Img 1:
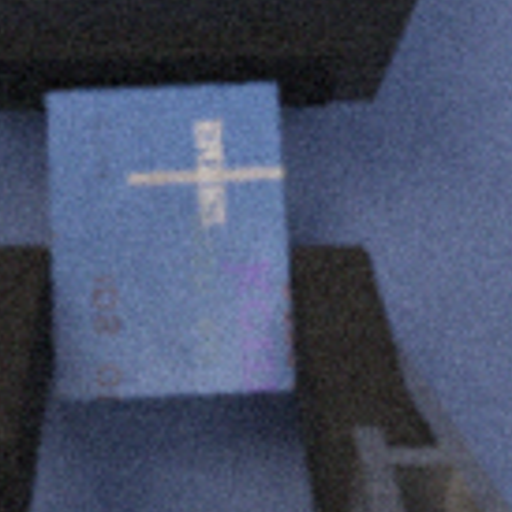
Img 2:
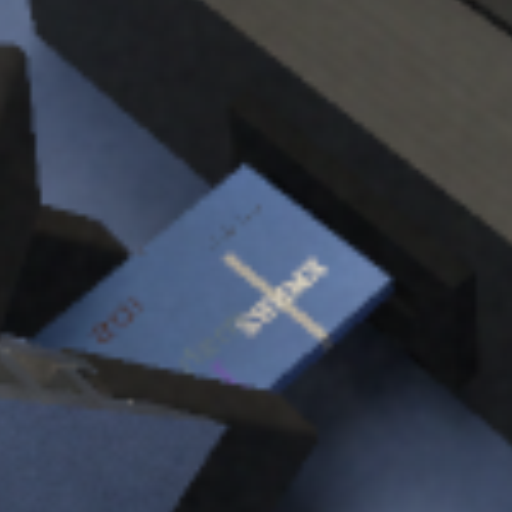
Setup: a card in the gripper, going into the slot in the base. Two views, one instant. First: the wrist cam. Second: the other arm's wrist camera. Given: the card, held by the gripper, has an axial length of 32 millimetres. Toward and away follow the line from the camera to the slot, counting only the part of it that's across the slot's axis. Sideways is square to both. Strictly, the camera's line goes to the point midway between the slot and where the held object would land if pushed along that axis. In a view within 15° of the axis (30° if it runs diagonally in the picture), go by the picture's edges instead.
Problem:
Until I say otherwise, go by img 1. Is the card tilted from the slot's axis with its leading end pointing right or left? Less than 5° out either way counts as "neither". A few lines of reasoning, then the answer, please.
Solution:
Leading end at [161, 89]
30 mm back along its center line: [175, 375]
If it were straight, that would be at [165, 373]
The difference has a component of 9.8 px right
At about 9.98 px/mm, that's 9.8 / 9.98 = 1.0 mm
Its tail end leans asin(1.0 / 30) = 2° that way, so its leading end points left
So: neither

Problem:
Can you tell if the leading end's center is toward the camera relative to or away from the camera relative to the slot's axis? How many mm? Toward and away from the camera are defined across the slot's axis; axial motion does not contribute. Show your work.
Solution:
Img 1: leading end at [161, 89], slot at [162, 84]
Img 2: leading end at [318, 225], slot at [338, 243]
Let g be the gap along the axis, d the offset away from img 1's camera, and s the offset to the right in img 1
s ≈ -0.1 mm
In img 1 it looks 0.6 mm out along the axis: 0.93 g + 0.36 d = 0.6
In img 2 it looks -2.8 mm across the axis (down is positive): 0.6 d + 0.8 s = -2.8
Solving: g = 2.4 mm, d = -4.5 mm
So: Toward, 4.5 mm

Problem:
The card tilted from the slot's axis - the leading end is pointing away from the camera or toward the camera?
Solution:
Toward
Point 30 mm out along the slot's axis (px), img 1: [166, 356]
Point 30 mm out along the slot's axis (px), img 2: [113, 393]
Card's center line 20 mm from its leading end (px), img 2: [177, 345]
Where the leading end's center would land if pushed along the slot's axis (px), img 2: [335, 214]
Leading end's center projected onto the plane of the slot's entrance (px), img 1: [161, 68]

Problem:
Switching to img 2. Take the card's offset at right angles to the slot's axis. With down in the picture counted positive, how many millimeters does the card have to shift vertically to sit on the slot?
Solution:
2.9 mm
